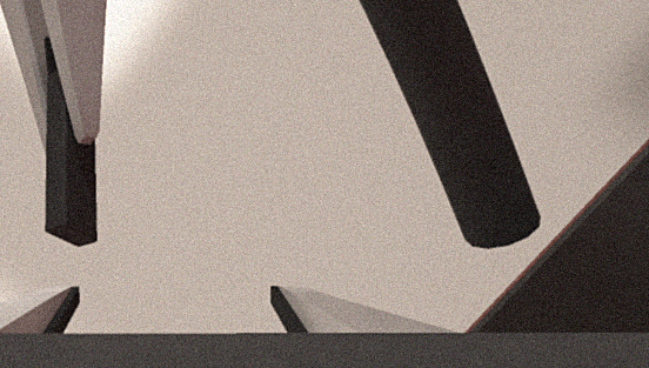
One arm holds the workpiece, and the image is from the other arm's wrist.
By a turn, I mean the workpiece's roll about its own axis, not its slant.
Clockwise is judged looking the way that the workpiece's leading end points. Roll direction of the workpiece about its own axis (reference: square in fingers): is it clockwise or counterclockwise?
Counterclockwise
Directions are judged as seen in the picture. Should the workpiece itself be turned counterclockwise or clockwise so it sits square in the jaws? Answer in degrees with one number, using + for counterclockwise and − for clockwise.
+29
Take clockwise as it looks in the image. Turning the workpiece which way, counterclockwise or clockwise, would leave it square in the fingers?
Counterclockwise
